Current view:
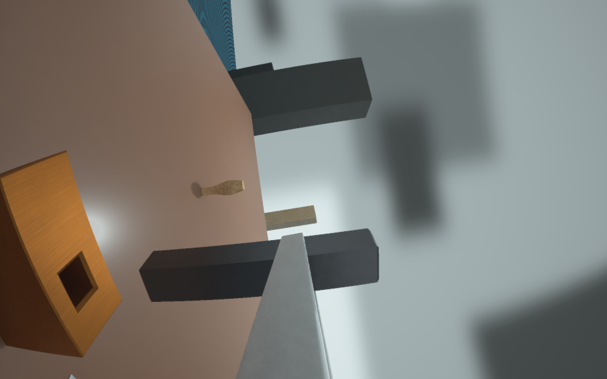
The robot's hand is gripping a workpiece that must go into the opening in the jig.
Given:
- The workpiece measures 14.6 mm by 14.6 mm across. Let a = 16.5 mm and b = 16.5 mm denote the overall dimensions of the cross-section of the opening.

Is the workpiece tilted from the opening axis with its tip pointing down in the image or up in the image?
Up
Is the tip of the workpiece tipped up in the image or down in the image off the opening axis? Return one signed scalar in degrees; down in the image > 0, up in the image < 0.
-2.0
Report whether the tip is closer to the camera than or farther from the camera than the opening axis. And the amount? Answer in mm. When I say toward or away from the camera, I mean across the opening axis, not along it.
Farther, 3.8 mm
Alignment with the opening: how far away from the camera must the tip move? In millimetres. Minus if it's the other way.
-3.8
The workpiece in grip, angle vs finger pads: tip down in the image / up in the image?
Up
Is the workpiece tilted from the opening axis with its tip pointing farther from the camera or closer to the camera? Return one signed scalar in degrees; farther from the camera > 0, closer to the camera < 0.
-2.0
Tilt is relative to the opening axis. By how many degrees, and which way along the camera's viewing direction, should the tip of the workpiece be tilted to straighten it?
2.0° away from the camera
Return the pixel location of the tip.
(150, 276)
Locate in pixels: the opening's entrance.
(79, 281)
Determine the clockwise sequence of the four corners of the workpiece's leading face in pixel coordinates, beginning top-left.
(151, 253), (160, 280), (149, 299), (138, 270)
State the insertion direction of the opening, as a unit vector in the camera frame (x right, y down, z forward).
[-0.99, 0.16, 0.04]
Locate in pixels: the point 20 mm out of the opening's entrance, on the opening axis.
(113, 279)
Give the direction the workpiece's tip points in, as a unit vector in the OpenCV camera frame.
[-0.99, 0.12, 0.02]
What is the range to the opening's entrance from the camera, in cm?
15.1 cm
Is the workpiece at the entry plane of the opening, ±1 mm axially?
No
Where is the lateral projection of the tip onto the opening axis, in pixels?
(145, 276)
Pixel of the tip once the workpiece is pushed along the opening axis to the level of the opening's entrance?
(84, 280)
